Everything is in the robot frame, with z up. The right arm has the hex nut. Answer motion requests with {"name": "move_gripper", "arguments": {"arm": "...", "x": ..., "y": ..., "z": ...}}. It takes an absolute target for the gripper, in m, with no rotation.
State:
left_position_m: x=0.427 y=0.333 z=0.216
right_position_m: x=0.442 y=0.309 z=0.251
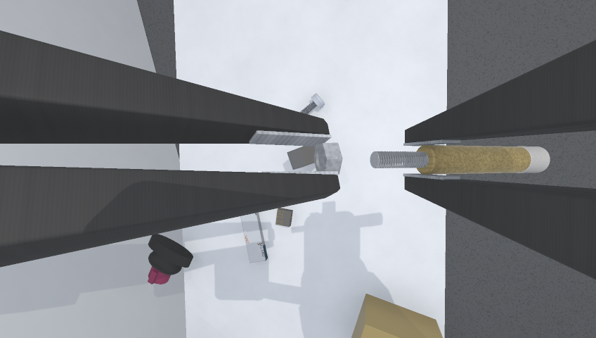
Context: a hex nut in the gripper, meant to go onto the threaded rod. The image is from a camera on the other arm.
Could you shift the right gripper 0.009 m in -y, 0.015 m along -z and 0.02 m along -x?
{"name": "move_gripper", "arguments": {"arm": "right", "x": 0.422, "y": 0.300, "z": 0.236}}
